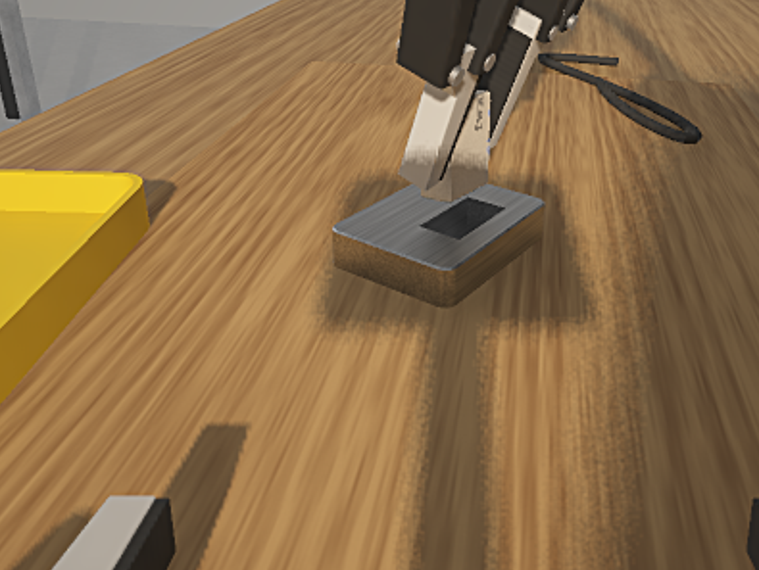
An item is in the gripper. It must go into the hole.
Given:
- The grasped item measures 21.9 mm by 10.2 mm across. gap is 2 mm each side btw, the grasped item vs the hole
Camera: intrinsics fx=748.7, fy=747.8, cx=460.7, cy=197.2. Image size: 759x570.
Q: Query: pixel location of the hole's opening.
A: (463, 217)

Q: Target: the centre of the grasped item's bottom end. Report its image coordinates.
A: (455, 191)

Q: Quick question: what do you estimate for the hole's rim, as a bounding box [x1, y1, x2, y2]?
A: [418, 196, 506, 239]

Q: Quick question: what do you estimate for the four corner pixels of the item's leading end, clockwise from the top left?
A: (424, 197), (459, 180), (484, 184), (450, 203)

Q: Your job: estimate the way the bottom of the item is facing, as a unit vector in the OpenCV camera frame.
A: [-0.02, 0.95, 0.32]

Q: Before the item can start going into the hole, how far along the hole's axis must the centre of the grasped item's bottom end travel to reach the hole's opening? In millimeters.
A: 7 mm

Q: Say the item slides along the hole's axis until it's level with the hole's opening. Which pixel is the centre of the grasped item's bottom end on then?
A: (454, 211)

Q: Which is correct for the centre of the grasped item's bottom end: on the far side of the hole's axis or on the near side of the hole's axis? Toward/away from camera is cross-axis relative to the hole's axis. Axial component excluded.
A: Far side

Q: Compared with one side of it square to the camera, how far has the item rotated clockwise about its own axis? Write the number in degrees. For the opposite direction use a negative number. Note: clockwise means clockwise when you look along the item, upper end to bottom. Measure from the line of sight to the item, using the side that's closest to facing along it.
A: 30

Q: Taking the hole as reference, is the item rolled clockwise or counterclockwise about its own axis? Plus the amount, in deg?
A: 3 degrees counterclockwise

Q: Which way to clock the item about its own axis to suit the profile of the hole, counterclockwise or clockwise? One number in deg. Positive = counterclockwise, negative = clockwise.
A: -3

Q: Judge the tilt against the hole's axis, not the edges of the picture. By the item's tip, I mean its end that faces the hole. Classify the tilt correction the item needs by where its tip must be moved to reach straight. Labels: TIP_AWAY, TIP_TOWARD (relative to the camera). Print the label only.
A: TIP_AWAY

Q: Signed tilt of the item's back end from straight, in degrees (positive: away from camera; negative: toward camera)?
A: +6°
